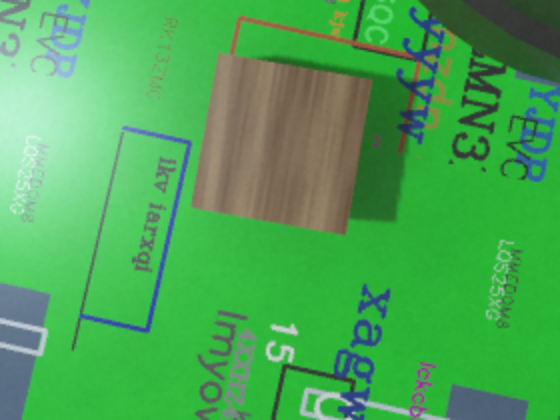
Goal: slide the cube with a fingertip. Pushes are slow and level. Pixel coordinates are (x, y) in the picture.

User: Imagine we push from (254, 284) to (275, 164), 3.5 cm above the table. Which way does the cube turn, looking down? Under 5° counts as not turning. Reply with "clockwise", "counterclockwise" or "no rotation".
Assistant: no rotation

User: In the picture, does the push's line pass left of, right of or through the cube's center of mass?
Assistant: Through it

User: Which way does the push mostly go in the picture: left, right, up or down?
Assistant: up
